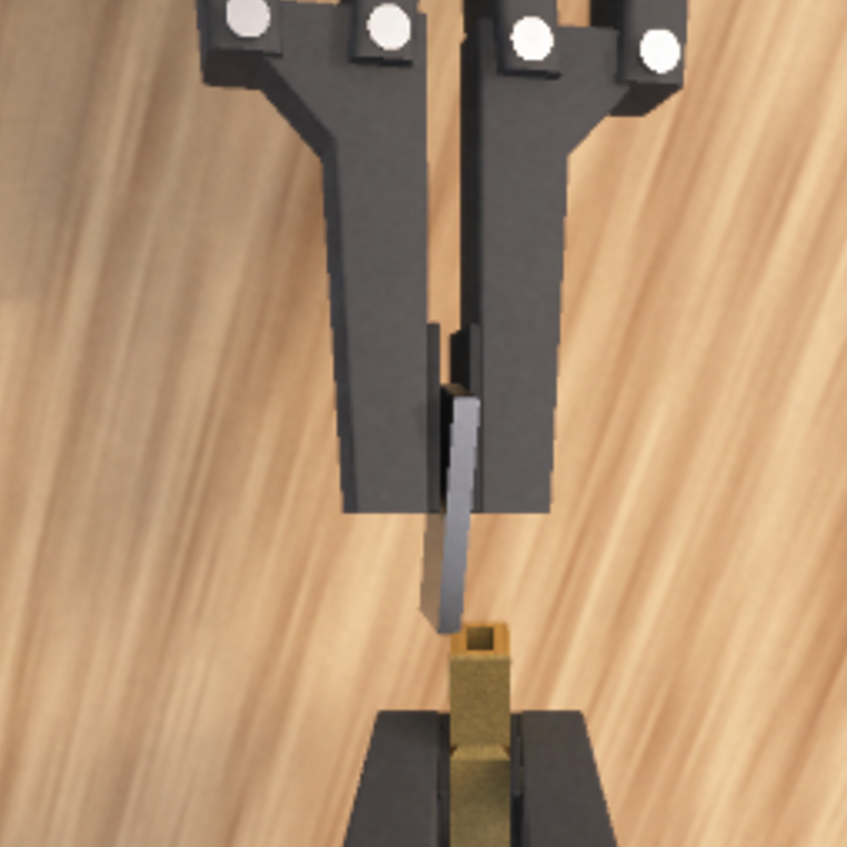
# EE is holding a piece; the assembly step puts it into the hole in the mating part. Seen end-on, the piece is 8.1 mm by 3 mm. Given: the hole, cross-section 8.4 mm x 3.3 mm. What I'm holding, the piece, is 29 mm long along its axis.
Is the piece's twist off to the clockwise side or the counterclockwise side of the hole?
counterclockwise
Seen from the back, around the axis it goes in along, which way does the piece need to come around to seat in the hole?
Clockwise
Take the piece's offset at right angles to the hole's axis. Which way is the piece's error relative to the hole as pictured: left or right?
Left
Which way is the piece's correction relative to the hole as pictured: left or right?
Right
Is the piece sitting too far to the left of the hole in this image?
Yes
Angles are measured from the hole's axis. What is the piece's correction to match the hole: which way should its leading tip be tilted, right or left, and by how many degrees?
Right, 5 degrees
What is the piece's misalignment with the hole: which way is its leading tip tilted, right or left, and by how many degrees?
Left, 5 degrees
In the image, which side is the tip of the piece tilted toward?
Left
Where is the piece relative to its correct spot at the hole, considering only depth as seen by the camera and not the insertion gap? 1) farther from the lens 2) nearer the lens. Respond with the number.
2
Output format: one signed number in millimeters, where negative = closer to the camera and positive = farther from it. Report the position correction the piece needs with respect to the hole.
3.9
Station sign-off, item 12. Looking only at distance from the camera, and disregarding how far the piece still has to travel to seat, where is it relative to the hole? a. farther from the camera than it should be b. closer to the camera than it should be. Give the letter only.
b
